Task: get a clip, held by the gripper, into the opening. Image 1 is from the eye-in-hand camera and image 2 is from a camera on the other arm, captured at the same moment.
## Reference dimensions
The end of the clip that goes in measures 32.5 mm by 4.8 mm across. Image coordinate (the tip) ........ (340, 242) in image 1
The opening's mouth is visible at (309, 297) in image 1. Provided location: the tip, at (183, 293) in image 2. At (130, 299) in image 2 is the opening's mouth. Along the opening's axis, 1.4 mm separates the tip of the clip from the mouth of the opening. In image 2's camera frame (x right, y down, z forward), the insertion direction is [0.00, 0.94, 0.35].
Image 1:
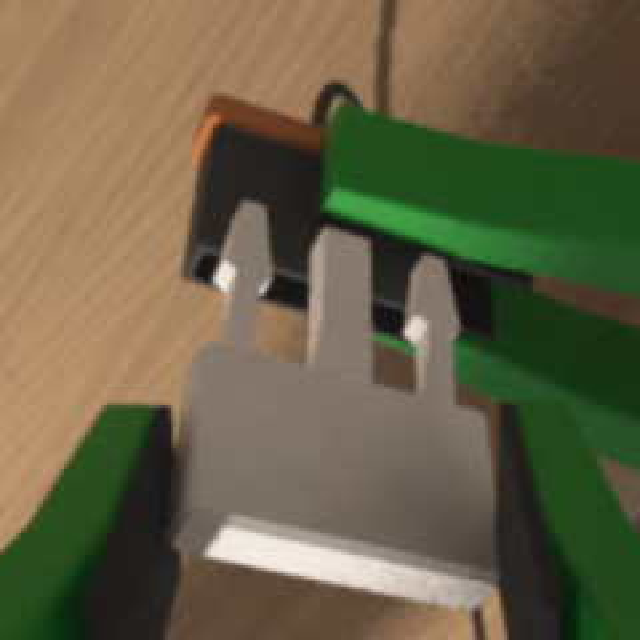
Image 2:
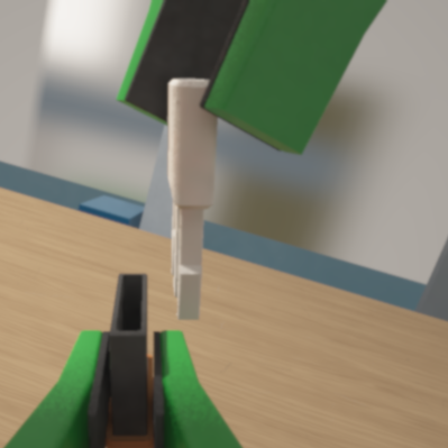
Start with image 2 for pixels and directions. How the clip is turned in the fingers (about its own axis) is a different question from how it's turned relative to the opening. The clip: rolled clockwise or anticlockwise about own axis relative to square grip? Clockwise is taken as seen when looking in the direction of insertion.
clockwise
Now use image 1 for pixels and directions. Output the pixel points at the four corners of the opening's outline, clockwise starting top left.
(203, 251), (423, 316), (407, 339), (190, 277)
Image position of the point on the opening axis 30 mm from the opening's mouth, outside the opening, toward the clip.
(301, 473)
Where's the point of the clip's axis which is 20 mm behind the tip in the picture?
(339, 356)
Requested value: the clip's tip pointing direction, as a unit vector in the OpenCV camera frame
[-0.02, -0.68, 0.74]
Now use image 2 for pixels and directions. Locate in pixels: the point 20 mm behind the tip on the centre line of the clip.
(186, 213)
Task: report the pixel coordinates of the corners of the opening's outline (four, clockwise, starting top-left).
(122, 274), (143, 274), (141, 331), (115, 331)
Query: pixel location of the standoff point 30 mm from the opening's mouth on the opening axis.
(129, 176)
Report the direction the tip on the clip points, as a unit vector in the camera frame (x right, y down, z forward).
[0.00, 0.93, 0.36]
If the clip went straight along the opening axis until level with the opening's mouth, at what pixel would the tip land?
(183, 298)
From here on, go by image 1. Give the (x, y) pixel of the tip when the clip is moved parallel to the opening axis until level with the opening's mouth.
(340, 235)
